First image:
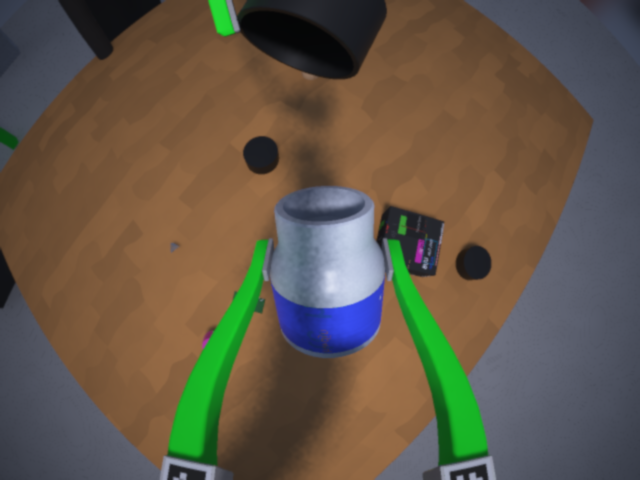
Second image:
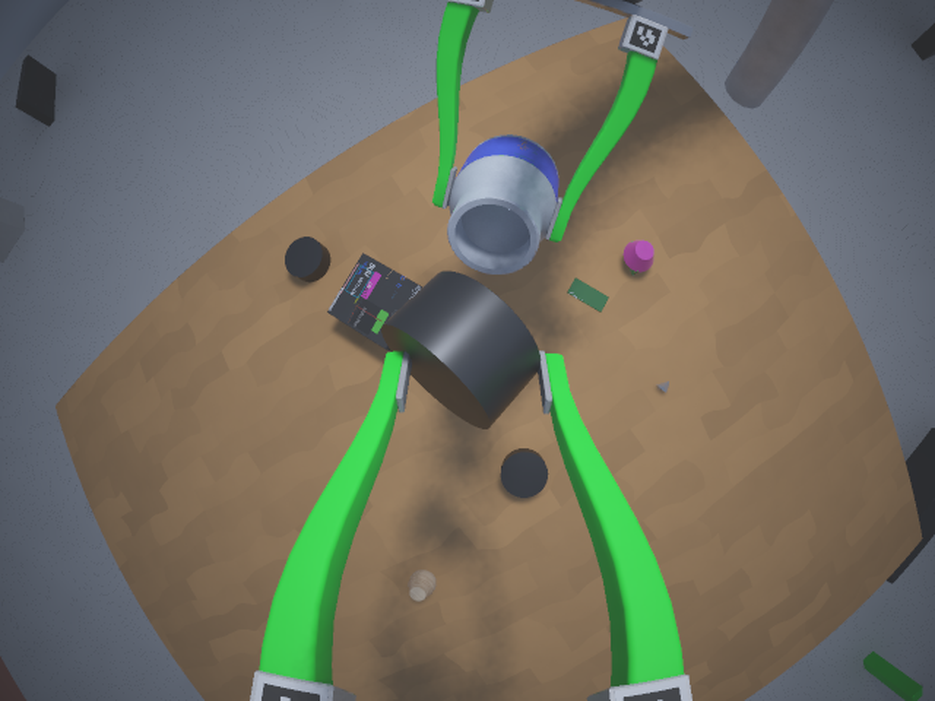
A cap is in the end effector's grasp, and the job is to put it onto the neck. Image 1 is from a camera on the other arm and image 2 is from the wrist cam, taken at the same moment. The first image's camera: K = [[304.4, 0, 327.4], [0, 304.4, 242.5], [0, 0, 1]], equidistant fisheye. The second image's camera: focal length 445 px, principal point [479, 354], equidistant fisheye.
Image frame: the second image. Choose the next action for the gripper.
Swing the cap's rear end 26.5° right and 22.6° closer to the camera, pivoting on its leading end. Move the cap 6.9 mm left and 7.1 mm farther from the camera. Then slide it straight on.
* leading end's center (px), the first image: [296, 46]
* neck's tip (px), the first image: [323, 202]
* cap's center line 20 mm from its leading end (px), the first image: [319, 7]
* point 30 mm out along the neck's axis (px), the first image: [320, 136]
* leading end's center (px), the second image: [485, 325]
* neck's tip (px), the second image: [492, 238]
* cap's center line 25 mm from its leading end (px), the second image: [437, 375]
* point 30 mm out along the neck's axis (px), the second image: [481, 274]
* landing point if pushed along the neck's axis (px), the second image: [509, 229]
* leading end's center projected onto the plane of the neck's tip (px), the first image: [307, 210]
